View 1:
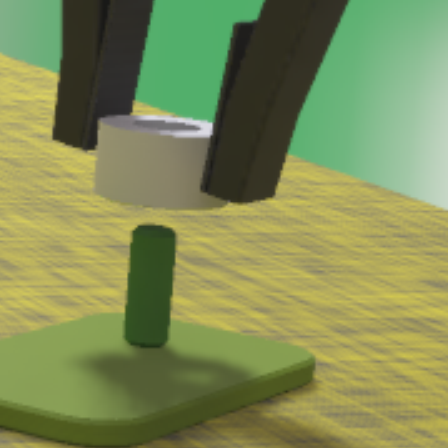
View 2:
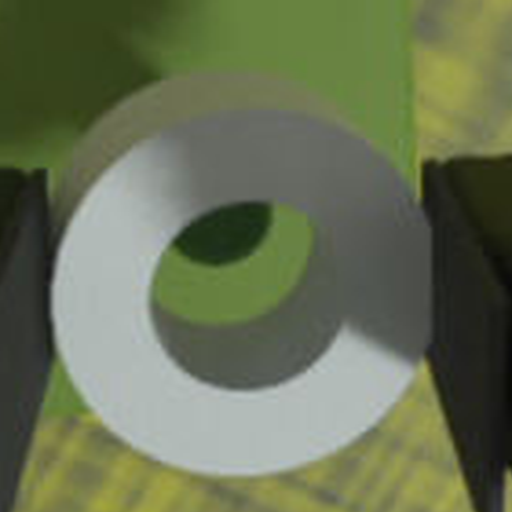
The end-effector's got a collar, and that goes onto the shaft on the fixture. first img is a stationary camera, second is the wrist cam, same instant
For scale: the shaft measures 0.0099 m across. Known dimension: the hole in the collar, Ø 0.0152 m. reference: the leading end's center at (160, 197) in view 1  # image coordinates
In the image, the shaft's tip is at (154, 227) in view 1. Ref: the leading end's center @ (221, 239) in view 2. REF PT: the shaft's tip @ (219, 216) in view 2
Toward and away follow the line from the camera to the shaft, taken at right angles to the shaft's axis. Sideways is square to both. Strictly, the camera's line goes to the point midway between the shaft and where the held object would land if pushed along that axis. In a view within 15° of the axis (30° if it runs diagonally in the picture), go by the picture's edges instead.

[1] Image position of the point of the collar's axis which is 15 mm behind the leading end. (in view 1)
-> (166, 129)

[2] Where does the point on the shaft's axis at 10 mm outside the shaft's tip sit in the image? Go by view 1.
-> (158, 182)

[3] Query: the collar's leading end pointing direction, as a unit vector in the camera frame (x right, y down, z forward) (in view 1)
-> [-0.08, 0.99, 0.08]

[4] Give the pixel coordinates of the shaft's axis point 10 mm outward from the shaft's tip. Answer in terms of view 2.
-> (236, 249)

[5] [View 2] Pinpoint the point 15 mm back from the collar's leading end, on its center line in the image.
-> (247, 294)

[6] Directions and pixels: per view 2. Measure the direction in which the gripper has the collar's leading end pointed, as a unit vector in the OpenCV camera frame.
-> [-0.12, -0.06, 0.99]

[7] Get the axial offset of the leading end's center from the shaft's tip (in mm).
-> 6.6 mm

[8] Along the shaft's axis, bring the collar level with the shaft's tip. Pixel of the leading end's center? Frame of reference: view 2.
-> (210, 218)

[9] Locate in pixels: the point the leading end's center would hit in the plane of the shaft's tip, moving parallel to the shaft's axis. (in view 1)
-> (158, 228)
